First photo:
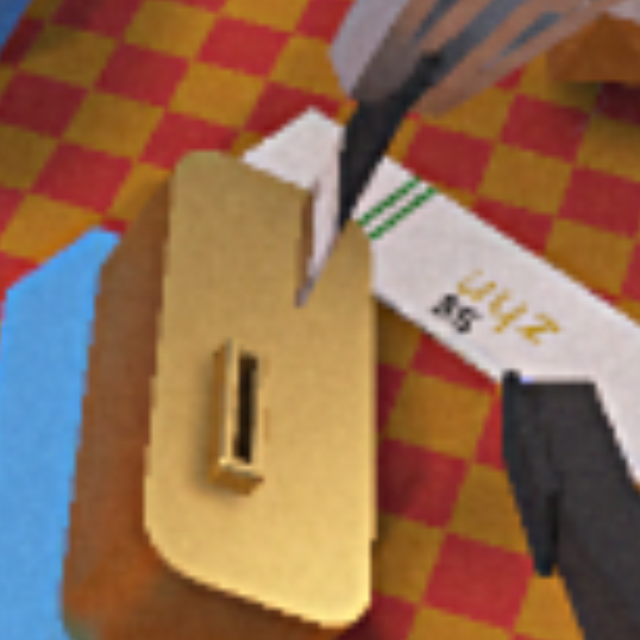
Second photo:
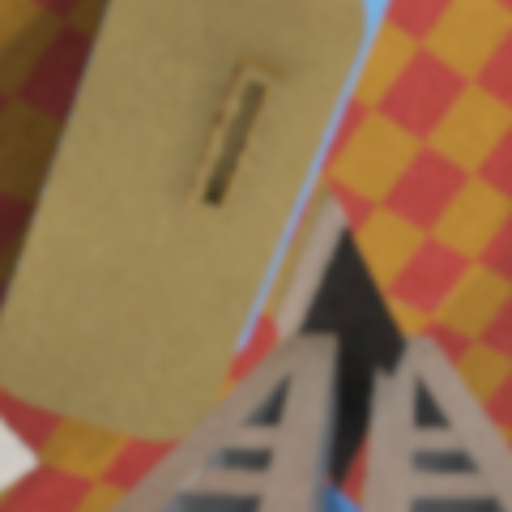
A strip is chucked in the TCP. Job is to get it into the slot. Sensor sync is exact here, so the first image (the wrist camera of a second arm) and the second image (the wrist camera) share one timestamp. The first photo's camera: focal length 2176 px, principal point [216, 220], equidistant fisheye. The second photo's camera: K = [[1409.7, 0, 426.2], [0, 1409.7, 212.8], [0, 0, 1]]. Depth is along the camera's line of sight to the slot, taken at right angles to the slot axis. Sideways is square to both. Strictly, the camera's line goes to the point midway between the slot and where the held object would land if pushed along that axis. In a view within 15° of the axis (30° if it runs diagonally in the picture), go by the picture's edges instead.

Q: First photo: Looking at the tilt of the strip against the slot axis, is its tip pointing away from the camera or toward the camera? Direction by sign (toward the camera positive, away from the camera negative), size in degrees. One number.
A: -6
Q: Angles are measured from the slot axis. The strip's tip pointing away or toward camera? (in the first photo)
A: away
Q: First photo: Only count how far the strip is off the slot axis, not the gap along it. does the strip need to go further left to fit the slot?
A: no
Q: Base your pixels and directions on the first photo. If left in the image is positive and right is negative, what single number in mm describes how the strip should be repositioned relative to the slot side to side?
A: -5 mm
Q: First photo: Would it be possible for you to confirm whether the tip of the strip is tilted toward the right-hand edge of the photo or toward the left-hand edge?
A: It is tilted toward the right-hand edge.
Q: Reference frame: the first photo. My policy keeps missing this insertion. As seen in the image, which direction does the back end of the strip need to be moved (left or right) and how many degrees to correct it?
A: Right, 8 degrees
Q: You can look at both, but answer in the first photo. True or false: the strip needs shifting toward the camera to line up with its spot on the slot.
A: False
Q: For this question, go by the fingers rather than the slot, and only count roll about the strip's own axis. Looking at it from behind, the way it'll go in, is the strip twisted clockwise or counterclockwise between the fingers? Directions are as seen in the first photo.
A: clockwise
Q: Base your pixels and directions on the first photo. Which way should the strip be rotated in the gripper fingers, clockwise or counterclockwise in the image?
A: Counterclockwise
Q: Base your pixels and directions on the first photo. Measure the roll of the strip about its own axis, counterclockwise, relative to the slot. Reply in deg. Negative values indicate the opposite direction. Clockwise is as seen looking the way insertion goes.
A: -1
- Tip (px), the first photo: [301, 255]
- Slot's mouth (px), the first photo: [246, 406]
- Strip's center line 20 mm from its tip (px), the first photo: [382, 105]
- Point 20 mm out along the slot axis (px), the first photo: [351, 288]
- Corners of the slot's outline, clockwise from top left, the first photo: [241, 351], [257, 357], [252, 463], [235, 457]
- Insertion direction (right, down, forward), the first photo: [-0.48, 0.60, 0.64]
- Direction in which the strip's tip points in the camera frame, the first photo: [-0.31, 0.64, 0.70]
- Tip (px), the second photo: [297, 241]
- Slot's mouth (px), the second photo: [233, 145]
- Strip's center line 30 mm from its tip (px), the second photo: [370, 418]
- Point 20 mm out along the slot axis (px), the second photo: [224, 216]
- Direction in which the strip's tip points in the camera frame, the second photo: [-0.25, -0.40, 0.88]
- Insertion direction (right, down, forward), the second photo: [-0.09, -0.36, 0.93]
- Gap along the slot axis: 22 mm
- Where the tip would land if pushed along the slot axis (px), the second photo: [297, 159]
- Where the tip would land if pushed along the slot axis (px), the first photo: [187, 390]
